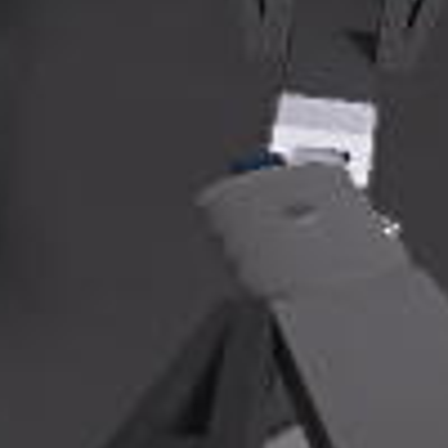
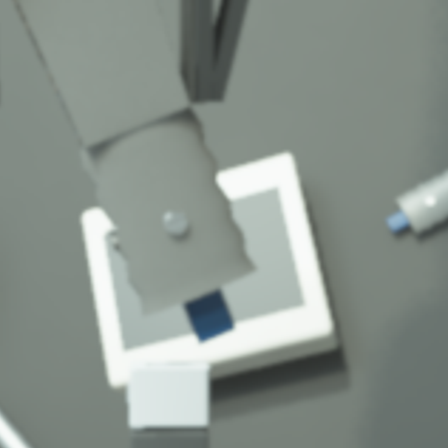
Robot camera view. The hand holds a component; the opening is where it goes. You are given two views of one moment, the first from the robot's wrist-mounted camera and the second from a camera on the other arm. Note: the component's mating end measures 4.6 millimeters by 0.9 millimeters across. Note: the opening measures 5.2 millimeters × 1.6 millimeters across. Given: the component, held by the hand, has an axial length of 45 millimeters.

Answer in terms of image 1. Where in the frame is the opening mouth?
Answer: [320, 155]
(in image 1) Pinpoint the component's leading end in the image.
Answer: [255, 160]
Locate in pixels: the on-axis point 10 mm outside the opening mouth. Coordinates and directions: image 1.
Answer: [314, 212]
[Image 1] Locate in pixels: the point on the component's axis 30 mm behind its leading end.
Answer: [379, 363]
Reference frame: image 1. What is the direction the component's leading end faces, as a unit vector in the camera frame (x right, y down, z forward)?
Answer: [-0.31, -0.43, 0.85]
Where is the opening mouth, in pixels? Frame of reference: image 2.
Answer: [168, 364]
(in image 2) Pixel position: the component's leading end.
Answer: [217, 337]
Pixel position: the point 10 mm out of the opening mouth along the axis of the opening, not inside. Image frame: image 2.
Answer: [167, 272]
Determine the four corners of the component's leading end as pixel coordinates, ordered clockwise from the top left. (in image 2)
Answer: [197, 345], [236, 328], [237, 330], [199, 346]
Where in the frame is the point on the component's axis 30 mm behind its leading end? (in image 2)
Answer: [112, 68]
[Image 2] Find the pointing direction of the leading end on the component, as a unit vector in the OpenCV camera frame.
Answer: [0.37, 0.91, 0.18]
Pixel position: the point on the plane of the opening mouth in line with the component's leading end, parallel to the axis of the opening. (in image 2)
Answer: [217, 364]
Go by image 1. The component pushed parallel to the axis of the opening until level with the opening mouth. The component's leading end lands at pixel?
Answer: [258, 144]
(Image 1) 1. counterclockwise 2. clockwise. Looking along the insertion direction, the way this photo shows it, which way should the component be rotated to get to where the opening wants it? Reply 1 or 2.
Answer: 2
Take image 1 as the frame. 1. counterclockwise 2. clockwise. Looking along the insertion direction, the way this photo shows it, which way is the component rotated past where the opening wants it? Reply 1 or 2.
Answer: 1
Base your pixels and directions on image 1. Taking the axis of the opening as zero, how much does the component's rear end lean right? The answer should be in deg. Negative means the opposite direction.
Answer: 21
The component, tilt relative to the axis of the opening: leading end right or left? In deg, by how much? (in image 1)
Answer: left, 21 deg
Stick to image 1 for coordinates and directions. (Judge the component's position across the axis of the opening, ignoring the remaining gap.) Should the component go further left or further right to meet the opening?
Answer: right
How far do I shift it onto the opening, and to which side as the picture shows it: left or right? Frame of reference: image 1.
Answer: 5.3 mm to the right
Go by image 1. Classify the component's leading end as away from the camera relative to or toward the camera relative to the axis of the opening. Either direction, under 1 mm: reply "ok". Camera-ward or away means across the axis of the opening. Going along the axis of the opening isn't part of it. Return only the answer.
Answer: ok
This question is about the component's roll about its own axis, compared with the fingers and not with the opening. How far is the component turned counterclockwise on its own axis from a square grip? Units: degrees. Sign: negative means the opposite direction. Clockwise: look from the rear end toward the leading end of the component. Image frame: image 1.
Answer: 0
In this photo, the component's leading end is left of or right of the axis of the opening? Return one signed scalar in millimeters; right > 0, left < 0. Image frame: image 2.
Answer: 5.3
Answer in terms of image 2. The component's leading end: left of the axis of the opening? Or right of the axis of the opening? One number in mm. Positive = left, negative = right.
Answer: -5.3
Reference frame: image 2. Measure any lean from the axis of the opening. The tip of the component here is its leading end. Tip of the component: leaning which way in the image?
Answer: Right
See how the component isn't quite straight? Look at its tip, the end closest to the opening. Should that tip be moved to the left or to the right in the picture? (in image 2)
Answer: Left
